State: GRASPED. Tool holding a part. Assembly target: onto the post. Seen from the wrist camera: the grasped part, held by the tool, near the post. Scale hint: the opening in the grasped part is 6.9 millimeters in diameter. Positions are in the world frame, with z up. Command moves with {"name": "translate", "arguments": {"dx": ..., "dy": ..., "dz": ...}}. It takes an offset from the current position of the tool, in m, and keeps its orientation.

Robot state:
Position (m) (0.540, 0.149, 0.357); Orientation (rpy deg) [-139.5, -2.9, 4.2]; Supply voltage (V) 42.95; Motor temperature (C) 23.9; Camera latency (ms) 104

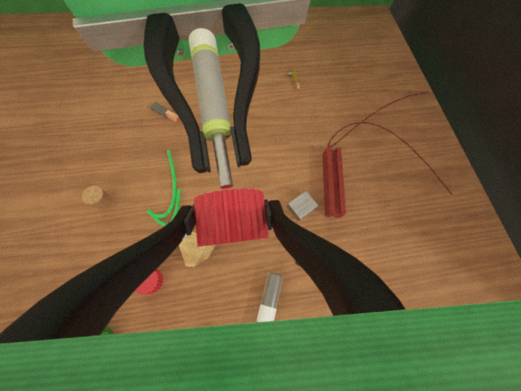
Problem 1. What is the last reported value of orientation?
[-139.5, -2.9, 4.2]
